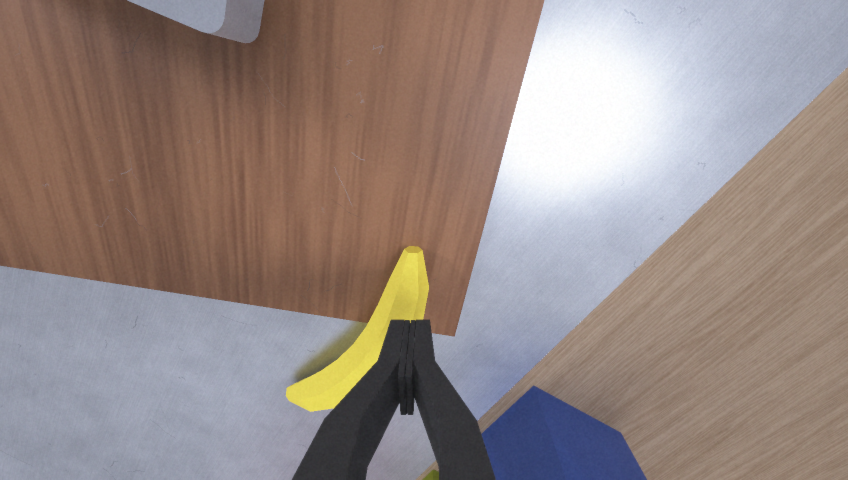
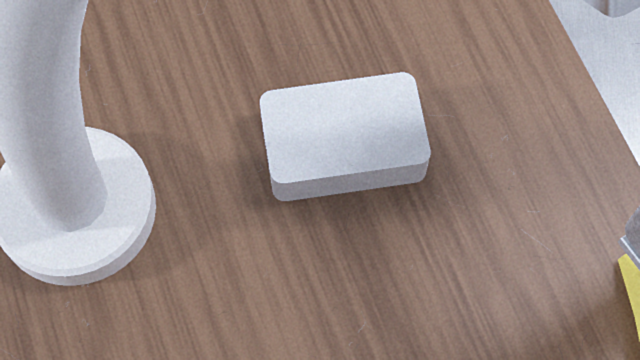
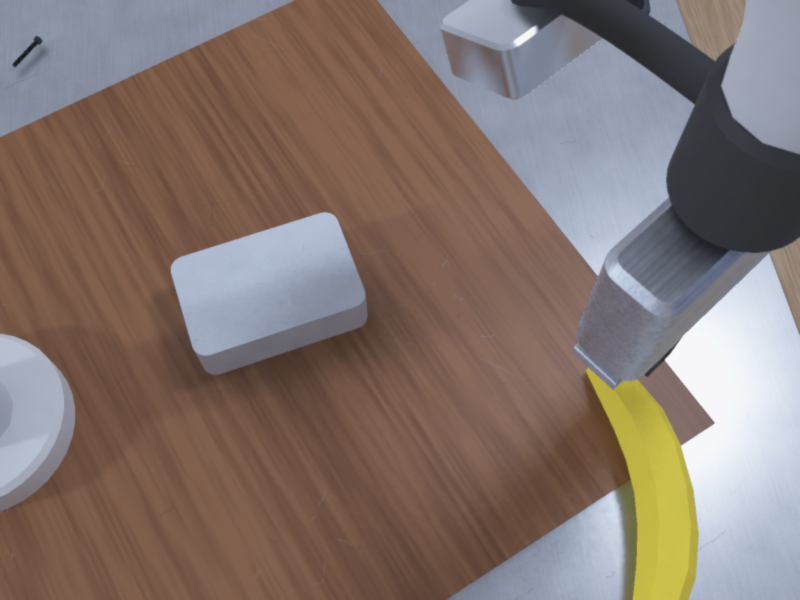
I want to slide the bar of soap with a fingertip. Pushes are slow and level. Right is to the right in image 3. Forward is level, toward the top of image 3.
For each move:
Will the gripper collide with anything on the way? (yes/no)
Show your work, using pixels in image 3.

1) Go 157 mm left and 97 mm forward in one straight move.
Path of the gripper's tip: (643, 351) to (310, 175)
Height above the table: 53 mm to 53 mm
Nothing is in the way.
Answer: no
